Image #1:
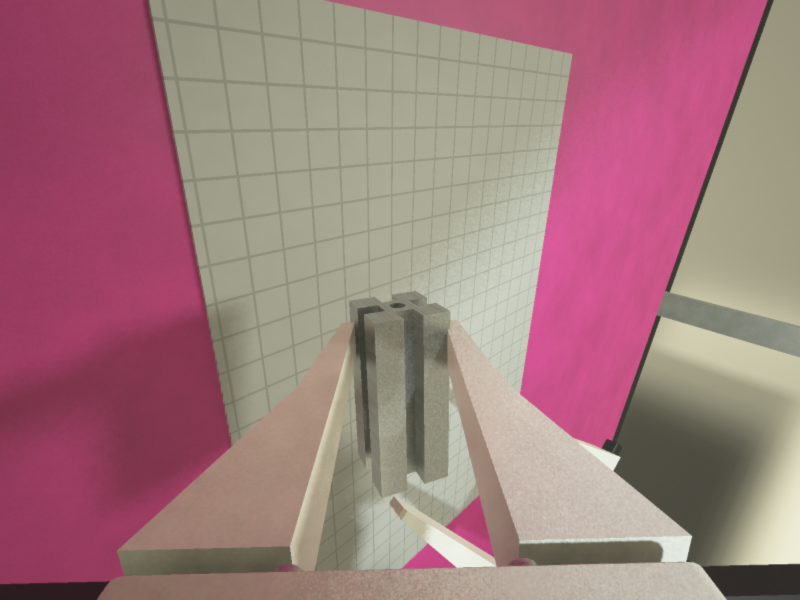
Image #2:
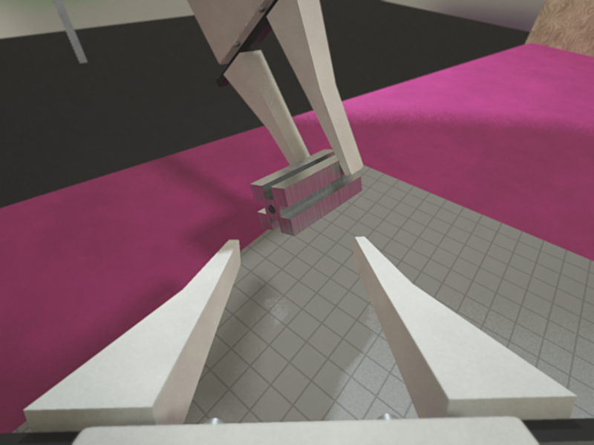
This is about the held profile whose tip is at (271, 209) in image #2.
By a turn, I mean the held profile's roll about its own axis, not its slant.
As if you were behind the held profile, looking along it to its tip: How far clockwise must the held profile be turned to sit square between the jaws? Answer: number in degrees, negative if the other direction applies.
23
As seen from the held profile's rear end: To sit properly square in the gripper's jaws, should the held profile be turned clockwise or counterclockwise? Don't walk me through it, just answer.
clockwise
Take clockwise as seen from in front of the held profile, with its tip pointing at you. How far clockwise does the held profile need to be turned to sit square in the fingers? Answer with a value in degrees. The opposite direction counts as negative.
-23
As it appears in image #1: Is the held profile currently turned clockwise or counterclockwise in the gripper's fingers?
counterclockwise
